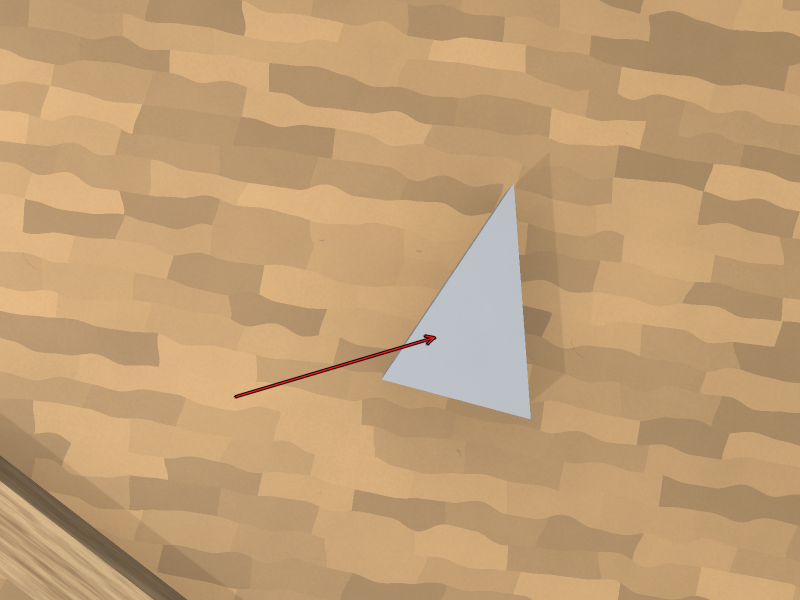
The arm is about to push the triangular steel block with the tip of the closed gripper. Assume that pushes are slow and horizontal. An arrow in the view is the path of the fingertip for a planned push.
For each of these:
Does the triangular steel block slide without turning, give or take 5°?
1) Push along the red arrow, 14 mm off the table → No.
